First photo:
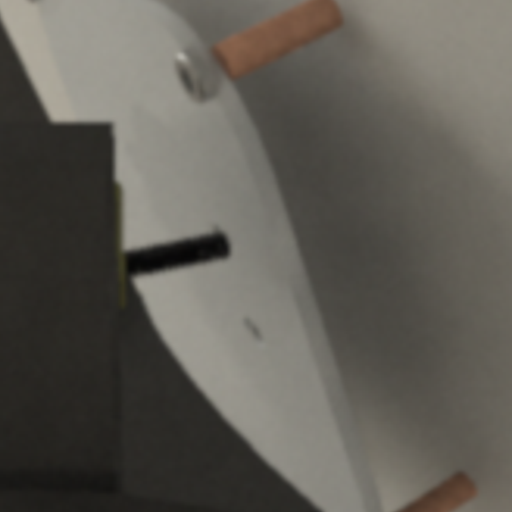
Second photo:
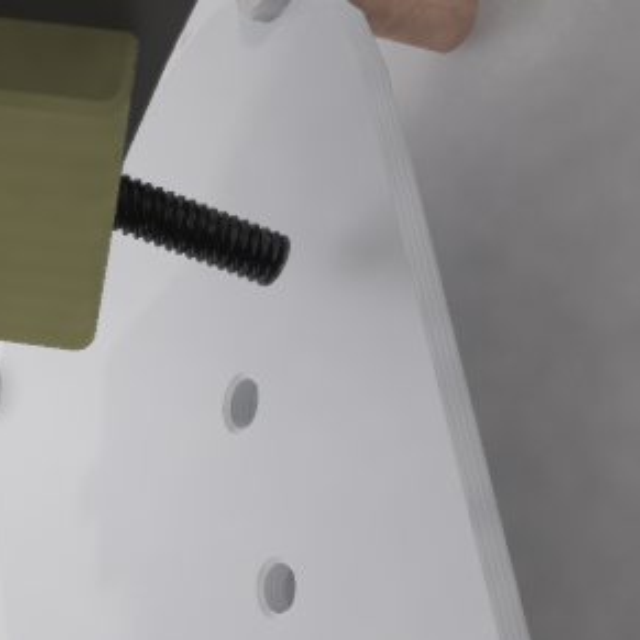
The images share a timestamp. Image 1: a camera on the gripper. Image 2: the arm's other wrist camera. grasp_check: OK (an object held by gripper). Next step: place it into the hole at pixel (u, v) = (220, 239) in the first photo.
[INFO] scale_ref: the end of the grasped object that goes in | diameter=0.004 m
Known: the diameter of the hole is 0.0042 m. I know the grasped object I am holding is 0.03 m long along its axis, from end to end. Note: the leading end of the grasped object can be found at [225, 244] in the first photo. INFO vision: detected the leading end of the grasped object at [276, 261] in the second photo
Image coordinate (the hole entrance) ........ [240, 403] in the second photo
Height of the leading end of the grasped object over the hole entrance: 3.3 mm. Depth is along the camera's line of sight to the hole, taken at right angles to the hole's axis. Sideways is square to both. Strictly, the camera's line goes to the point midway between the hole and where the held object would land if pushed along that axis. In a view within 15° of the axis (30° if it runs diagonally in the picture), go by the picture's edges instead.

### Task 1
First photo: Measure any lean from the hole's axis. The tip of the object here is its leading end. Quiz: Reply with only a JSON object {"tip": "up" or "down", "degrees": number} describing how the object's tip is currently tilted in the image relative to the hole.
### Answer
{"tip": "down", "degrees": 14}

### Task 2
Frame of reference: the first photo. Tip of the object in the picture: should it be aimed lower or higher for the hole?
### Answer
higher

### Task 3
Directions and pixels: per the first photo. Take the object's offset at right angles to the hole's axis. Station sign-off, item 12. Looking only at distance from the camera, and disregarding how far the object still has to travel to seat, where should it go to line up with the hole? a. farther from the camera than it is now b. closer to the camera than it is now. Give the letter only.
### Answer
a

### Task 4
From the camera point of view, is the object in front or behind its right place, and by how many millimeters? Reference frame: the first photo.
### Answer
In front, 12.6 mm
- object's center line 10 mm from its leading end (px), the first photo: [151, 259]
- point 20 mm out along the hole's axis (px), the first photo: [90, 302]
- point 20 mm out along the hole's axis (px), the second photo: [30, 386]
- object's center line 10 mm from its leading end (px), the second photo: [160, 217]
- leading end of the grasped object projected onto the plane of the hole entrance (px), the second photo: [311, 266]
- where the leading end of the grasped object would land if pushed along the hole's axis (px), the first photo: [247, 233]
